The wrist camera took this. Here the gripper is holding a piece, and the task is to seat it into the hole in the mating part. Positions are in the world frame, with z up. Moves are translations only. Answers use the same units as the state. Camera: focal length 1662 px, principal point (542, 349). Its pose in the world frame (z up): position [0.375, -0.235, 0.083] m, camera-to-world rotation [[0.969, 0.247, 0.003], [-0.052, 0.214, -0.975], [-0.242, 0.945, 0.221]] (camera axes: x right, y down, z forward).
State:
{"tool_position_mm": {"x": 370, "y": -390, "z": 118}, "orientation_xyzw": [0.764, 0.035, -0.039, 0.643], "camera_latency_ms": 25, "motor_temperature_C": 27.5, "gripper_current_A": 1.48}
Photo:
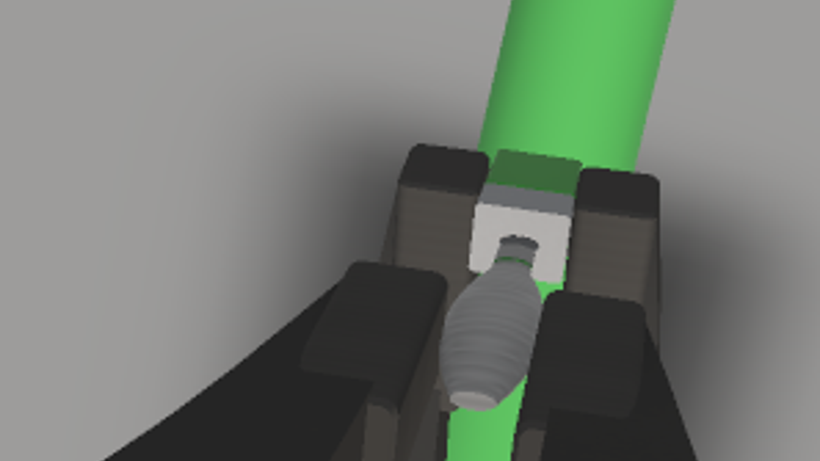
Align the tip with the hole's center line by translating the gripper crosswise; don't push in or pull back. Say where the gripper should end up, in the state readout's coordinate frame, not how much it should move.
{"x": 370, "y": -390, "z": 118}
